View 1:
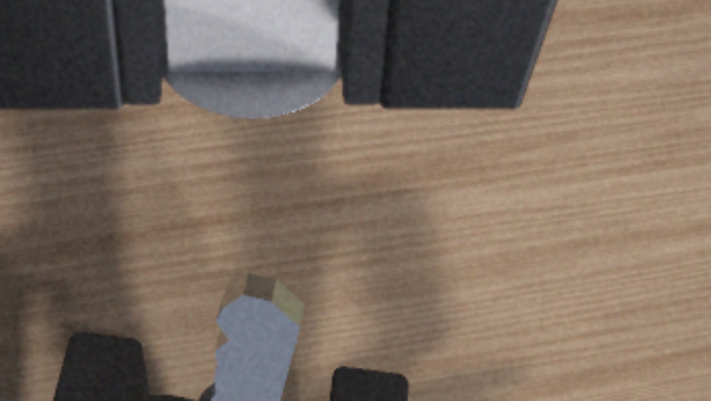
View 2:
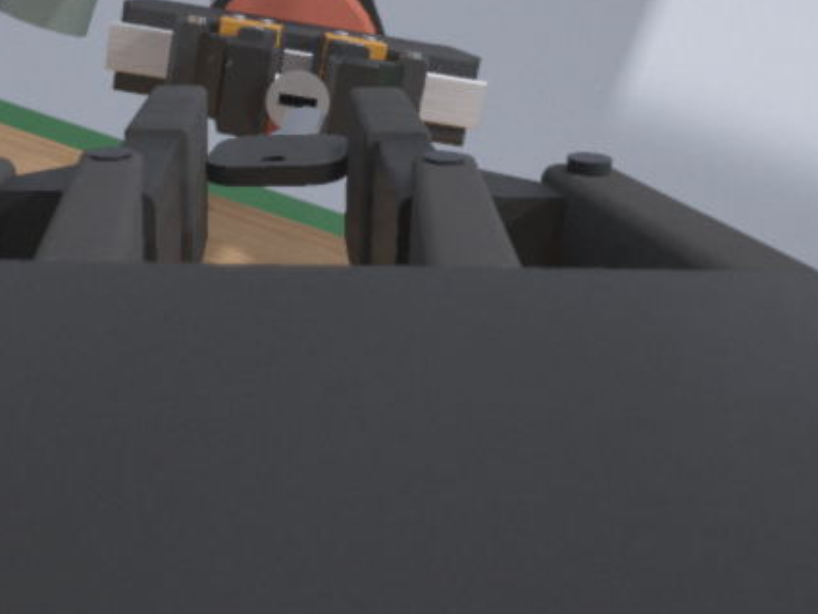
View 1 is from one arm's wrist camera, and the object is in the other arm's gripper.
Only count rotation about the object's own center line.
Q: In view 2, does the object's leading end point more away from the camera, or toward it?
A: away

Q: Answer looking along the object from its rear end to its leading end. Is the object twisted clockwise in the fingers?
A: no

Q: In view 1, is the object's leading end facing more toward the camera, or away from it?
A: toward
